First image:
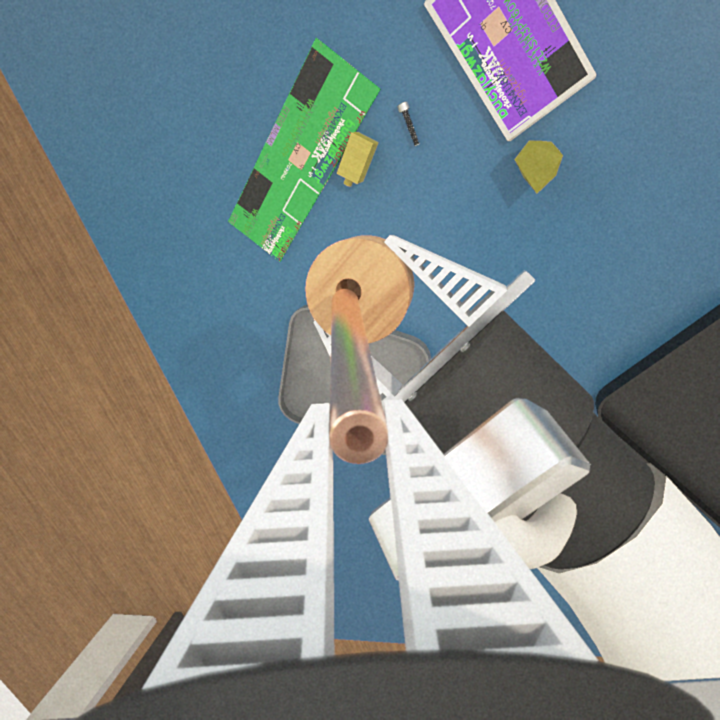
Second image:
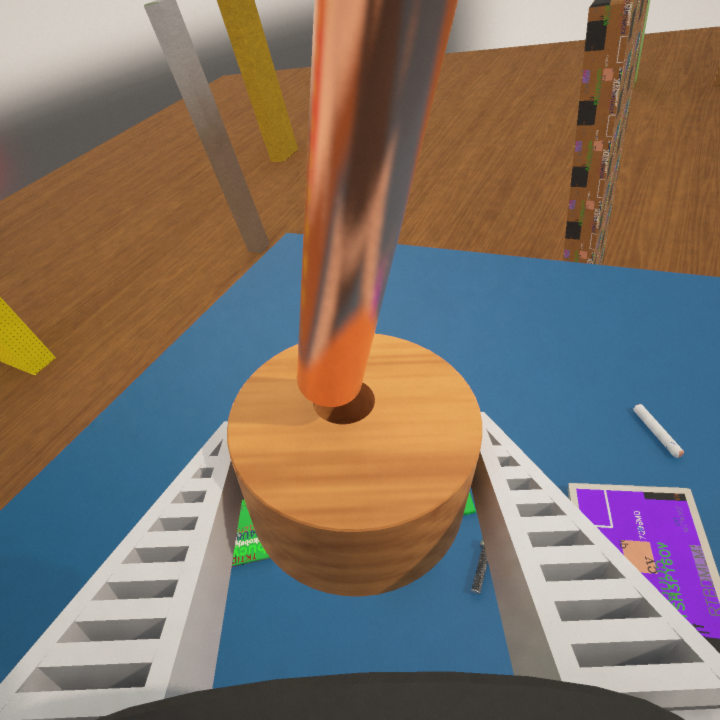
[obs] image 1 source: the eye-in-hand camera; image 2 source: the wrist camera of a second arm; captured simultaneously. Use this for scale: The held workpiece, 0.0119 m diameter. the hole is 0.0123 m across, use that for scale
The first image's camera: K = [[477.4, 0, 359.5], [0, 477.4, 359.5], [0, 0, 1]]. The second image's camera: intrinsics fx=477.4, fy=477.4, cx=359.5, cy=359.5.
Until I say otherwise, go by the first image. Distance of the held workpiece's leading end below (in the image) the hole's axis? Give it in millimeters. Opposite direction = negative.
3.3

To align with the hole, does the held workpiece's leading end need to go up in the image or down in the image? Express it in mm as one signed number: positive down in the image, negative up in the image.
-3.3

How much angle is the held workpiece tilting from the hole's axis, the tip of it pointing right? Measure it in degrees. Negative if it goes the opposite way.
-14

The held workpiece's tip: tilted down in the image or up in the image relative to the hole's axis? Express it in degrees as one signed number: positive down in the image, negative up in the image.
-1

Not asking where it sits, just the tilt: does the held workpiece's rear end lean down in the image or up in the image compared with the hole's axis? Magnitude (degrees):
down, 1°
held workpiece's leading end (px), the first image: (344, 302)
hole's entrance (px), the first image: (348, 291)
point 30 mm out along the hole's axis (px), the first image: (332, 304)
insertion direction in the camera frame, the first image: [0.19, -0.30, 0.93]
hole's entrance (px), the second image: (344, 400)
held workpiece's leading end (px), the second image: (329, 378)
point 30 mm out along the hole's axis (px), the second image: (336, 270)
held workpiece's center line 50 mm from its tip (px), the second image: (371, 99)
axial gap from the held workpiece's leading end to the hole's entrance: 8.6 mm
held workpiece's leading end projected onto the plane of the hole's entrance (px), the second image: (332, 409)
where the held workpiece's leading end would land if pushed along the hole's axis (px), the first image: (349, 298)

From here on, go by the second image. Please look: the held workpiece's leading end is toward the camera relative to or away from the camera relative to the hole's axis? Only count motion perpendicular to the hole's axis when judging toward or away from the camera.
toward

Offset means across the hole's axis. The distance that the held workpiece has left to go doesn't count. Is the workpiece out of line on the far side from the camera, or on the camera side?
On the camera side, 2.2 mm.
